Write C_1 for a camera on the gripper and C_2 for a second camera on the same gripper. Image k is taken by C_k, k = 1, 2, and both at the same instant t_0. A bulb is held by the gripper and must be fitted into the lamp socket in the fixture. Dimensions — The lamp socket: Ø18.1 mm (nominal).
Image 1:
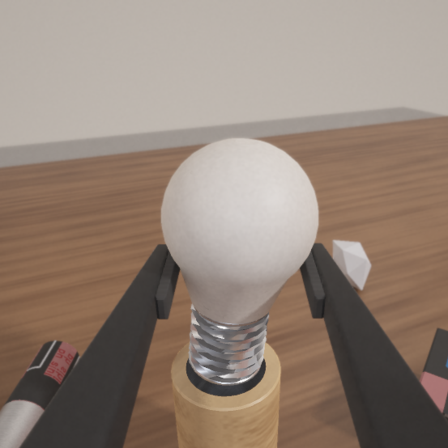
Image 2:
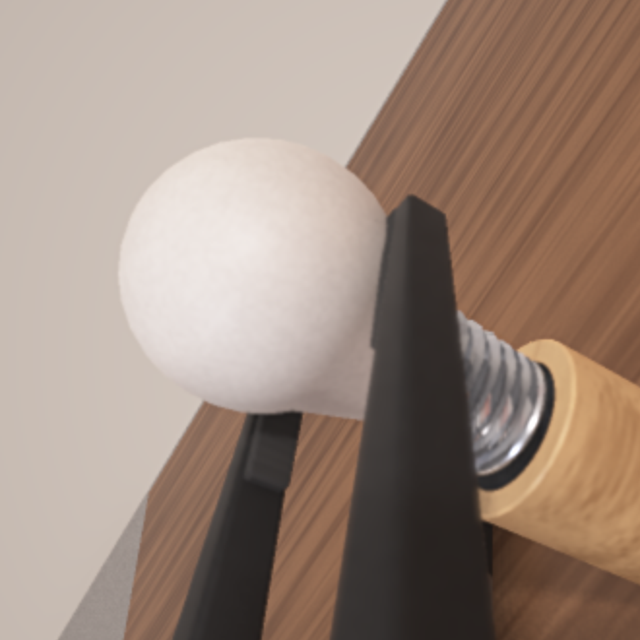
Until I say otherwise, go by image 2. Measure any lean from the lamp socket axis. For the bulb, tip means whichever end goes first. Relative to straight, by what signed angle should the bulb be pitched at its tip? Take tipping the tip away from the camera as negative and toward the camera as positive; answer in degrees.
+4.1°

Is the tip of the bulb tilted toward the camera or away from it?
away

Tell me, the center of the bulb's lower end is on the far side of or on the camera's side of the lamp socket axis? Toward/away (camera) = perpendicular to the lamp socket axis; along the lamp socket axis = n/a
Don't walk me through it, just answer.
Far side

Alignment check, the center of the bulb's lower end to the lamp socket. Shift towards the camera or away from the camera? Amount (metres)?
Towards, 0.001 m

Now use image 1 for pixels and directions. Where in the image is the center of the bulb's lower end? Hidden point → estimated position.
(225, 359)

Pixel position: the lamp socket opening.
(225, 364)

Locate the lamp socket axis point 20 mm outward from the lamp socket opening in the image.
(223, 291)

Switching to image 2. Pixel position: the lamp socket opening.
(509, 424)

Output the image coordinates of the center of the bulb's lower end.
(503, 417)

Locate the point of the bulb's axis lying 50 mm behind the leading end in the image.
(142, 204)

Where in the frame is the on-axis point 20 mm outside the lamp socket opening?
(377, 360)

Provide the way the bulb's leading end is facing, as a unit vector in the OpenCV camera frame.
[0.73, 0.47, 0.49]

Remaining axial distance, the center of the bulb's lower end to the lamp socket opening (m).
0.001 m

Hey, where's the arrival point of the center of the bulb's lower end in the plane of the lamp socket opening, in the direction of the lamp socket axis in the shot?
(508, 420)

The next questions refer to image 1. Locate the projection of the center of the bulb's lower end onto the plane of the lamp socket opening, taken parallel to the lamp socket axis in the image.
(225, 362)

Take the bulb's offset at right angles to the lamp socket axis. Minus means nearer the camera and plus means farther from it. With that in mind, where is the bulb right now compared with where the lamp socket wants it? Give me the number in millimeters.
+1 mm
